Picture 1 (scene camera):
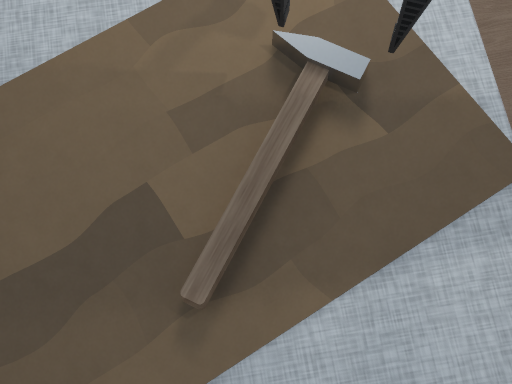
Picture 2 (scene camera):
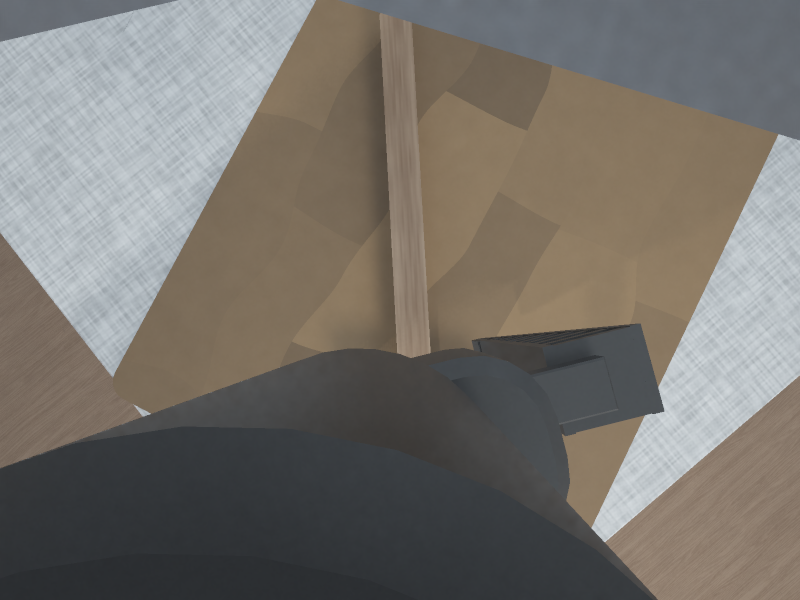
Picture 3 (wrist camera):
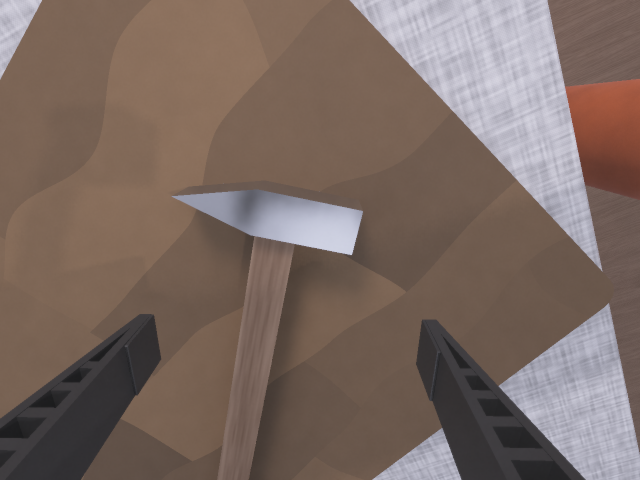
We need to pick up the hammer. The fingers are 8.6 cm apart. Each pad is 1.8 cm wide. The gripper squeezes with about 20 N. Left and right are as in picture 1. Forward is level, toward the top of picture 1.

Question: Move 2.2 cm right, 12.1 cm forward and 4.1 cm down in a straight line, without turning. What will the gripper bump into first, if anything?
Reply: Nothing
